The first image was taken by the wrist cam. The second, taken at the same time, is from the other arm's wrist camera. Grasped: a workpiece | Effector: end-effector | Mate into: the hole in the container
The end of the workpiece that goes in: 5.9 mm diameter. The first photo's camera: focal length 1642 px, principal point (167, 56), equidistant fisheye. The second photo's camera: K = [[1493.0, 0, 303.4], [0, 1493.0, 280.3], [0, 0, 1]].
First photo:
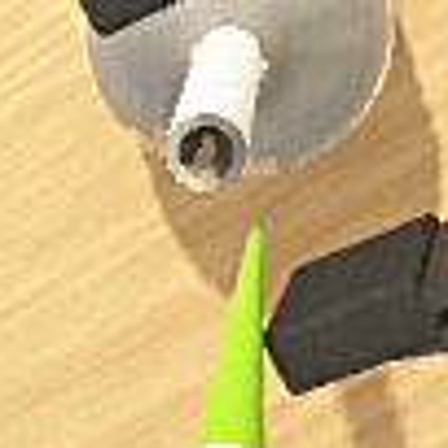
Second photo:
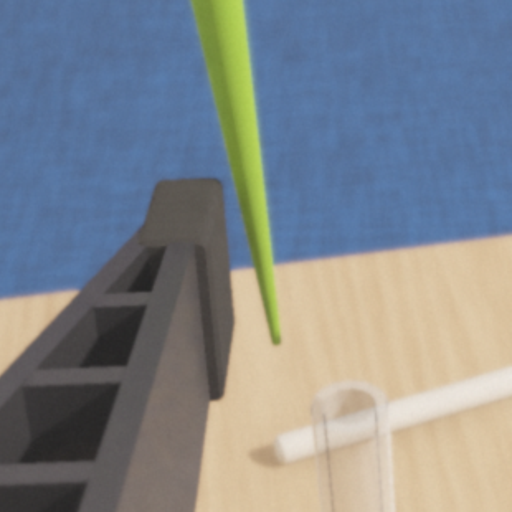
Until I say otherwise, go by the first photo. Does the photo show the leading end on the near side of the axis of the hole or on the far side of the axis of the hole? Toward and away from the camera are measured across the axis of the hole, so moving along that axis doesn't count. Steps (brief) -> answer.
The first photo: leading end at (256, 230), hole at (206, 152)
The second photo: leading end at (276, 342), hole at (349, 406)
Let g be the gap along the axis, d the offset away from the first photo's camera, and s the offset to the right in the first photo
s ≈ 6.9 mm
In the first photo it looks 6.8 mm out along the axis: 0.26 g + 0.96 d - 0.07 s = 6.8
In the second photo it looks 7.7 mm out along the axis: 0.75 g + 0.41 d - 0.51 s = 7.7
Solving: g = 12.7 mm, d = 4.1 mm
Answer: Far side
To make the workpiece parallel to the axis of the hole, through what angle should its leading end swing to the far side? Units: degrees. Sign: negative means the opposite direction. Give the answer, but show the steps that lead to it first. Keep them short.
If it were straight, the workpiece would be seen about 18° from end-on
It's seen about 21° from end-on
Its tail end leans 21 - 18 = 3° to the far side, so its leading end points to the near side
Answer: 3
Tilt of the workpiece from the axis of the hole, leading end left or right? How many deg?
0°
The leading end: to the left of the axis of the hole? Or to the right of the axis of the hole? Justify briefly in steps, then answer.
Leading end at (256, 230), hole at (206, 152)
Gap along the axis ≈ 12.6 mm
Pushed straight in, it lands at (260, 197)
Its miss has a component of 61.2 px right
Scale that way ≈ 8.86 px/mm
Offset = 61.2 / 8.86 = 6.9 mm
Answer: Right
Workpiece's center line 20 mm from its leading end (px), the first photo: (247, 306)
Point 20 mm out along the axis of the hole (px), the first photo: (193, 202)
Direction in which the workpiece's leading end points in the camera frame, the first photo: [0.09, -0.26, 0.96]
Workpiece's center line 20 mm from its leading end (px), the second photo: (250, 190)
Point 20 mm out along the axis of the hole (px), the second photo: (338, 270)
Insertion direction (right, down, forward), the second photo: [0.08, 0.80, 0.59]
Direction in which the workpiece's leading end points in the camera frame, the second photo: [0.13, 0.82, 0.55]
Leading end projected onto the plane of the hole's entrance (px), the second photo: (286, 426)
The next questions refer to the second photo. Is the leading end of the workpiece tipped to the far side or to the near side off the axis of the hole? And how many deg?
2° to the near side
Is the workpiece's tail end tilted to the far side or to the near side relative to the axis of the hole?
Far side
